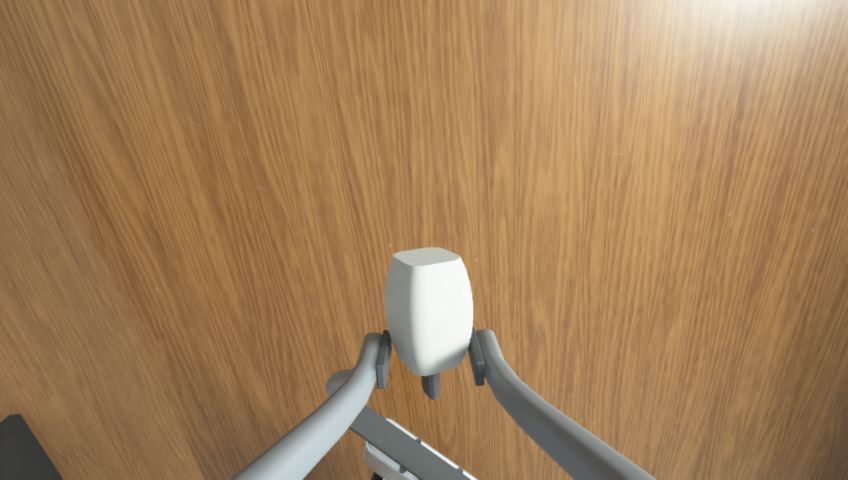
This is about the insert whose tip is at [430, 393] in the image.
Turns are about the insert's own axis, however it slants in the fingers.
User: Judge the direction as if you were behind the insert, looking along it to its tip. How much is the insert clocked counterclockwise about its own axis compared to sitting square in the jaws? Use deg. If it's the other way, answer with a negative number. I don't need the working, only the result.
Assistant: 26

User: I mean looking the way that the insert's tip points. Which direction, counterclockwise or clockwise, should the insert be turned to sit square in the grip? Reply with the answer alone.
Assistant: clockwise

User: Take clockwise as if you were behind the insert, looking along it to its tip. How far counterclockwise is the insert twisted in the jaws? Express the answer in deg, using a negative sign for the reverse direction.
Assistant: 26

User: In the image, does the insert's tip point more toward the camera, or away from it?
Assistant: away
